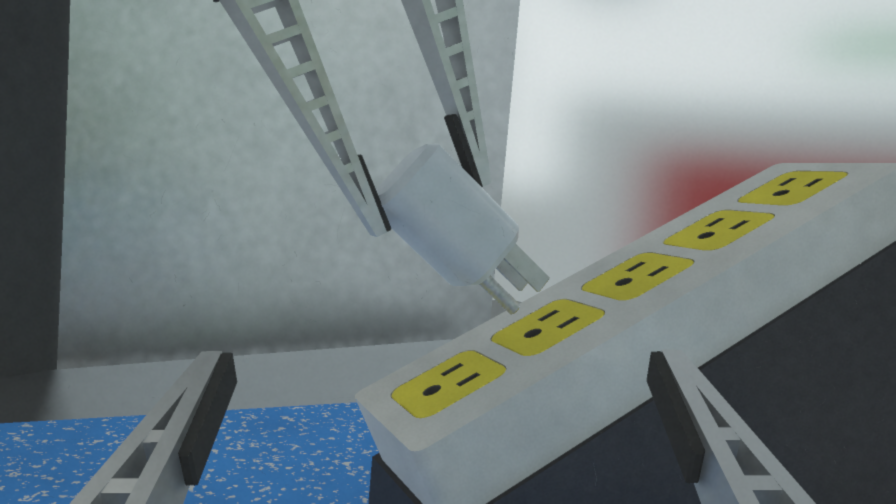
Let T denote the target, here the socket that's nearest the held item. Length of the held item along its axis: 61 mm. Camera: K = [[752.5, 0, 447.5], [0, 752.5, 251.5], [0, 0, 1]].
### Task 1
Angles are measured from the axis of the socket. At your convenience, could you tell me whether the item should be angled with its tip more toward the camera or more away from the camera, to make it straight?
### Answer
Toward
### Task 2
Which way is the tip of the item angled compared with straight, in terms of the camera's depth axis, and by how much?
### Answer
Away from the camera, 3°
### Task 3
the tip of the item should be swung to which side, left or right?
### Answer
left
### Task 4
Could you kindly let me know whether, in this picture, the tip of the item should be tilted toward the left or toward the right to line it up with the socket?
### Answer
The tip should be tilted toward the left.
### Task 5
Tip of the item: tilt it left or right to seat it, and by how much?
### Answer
Left by 24°
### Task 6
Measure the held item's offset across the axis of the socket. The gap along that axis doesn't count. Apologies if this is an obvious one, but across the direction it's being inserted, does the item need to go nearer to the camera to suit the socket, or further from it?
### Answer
further
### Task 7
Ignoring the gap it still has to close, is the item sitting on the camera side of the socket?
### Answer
Yes
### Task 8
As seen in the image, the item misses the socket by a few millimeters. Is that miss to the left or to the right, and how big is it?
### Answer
To the left, 3.3 mm
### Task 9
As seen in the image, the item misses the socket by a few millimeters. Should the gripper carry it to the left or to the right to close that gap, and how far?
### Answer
To the right, 3.3 mm
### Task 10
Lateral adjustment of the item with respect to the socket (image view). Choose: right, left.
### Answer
Right
